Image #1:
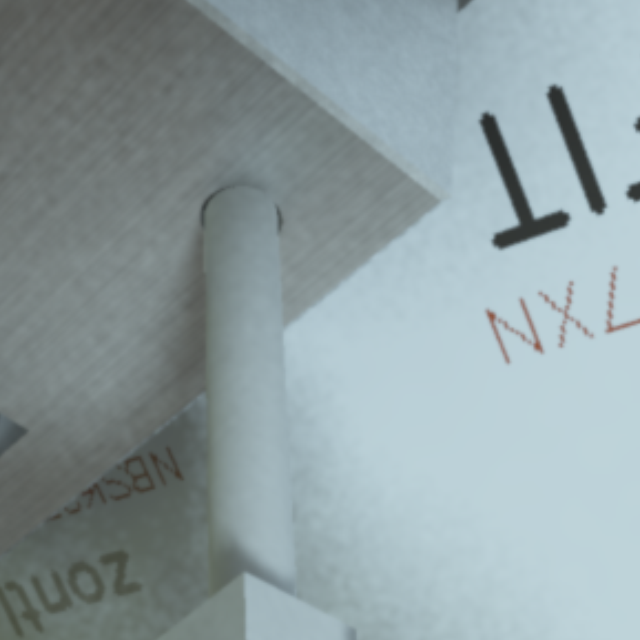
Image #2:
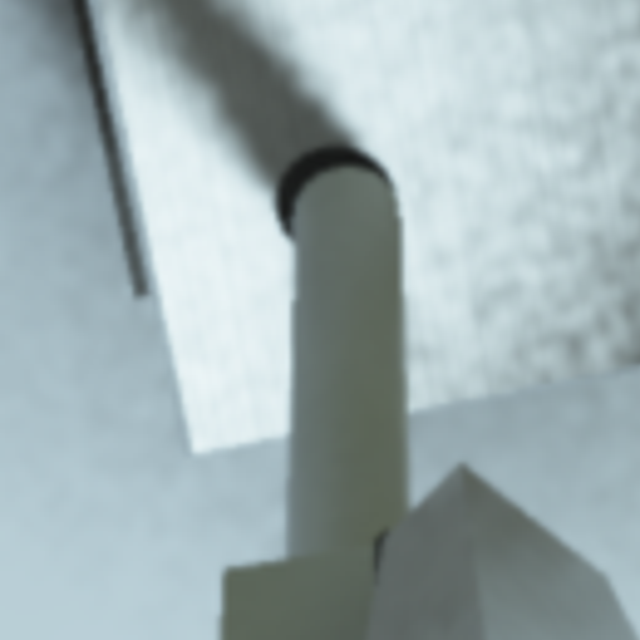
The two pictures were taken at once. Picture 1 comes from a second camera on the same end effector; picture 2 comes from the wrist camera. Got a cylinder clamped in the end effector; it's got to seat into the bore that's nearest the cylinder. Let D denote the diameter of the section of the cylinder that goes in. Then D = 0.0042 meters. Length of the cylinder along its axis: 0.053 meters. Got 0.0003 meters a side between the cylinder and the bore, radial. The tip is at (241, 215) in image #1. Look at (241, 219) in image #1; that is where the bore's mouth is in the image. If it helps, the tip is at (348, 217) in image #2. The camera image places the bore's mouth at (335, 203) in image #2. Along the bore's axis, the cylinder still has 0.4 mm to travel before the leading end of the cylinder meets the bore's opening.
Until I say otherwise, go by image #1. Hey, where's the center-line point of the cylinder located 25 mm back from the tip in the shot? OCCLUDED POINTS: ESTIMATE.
(250, 545)

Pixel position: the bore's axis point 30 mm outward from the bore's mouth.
(181, 628)

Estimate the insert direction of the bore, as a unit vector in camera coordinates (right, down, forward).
[0.07, -0.77, 0.64]

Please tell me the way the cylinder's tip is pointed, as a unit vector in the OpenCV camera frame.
[-0.04, -0.77, 0.64]

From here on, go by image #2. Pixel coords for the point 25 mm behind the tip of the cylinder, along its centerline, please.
(348, 552)

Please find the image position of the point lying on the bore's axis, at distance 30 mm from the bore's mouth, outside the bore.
(401, 540)

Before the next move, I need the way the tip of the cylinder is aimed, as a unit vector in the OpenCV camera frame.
[0.00, -0.35, 0.94]

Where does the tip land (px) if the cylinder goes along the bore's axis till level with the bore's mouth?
(347, 213)

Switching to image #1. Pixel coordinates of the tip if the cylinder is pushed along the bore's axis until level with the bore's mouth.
(241, 211)

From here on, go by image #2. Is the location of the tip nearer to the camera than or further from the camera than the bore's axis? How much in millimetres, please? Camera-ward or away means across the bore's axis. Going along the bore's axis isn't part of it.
Further, 0.5 mm

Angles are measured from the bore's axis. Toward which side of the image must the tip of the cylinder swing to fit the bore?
Left

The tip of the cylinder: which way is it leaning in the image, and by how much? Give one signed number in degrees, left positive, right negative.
-5°

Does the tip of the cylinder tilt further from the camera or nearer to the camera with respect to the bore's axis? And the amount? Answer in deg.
Nearer, 4 deg

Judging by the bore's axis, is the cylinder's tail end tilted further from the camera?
Yes
